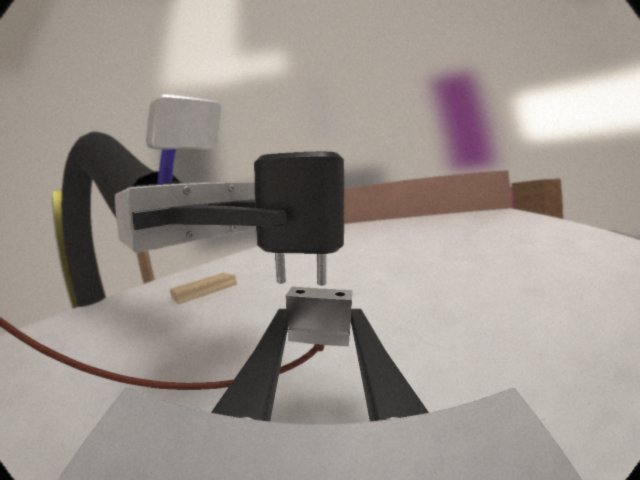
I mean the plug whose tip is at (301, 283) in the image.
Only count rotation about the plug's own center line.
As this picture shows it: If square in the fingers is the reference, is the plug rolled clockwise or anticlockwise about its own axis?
Anticlockwise

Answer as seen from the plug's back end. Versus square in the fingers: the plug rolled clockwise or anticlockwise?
Anticlockwise

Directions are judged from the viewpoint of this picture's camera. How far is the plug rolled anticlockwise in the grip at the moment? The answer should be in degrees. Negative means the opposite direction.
+27.4
